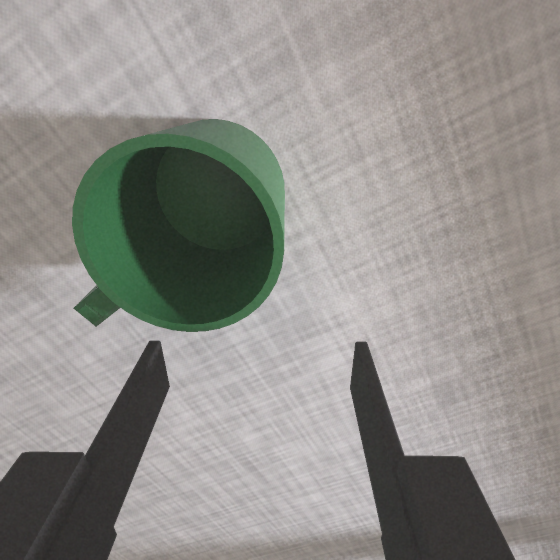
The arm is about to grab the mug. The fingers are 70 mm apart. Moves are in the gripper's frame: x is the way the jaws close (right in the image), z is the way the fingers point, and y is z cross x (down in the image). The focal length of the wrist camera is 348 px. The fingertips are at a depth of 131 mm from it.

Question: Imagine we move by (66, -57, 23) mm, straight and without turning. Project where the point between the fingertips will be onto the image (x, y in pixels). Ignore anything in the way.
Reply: (444, 198)

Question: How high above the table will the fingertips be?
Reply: 61 mm

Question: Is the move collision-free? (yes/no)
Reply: no

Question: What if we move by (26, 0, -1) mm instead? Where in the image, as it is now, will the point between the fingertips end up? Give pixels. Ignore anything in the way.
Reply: (327, 367)

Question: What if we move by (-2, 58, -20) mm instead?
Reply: (255, 510)

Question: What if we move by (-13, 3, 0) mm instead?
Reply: (225, 371)

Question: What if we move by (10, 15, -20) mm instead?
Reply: (285, 439)
